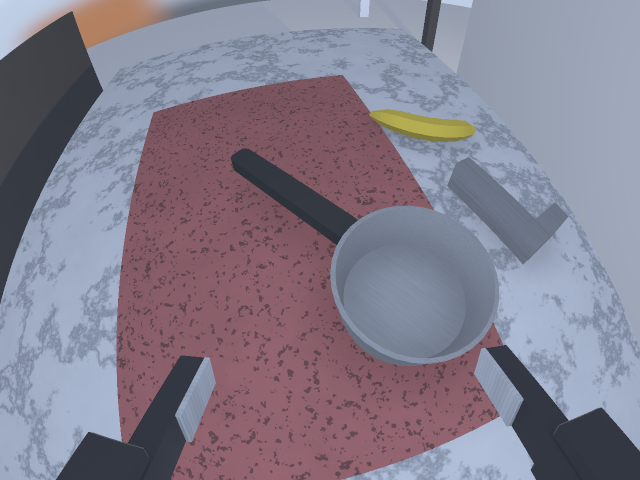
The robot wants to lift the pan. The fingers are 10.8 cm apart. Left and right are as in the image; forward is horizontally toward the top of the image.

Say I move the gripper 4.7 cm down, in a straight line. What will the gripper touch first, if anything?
Nothing

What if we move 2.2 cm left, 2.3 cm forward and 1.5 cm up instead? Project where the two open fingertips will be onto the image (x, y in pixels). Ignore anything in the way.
(158, 301) and (432, 300)

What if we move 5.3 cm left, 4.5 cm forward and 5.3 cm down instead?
(172, 309) and (341, 313)

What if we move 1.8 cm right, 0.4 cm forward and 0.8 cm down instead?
(262, 367) and (501, 351)
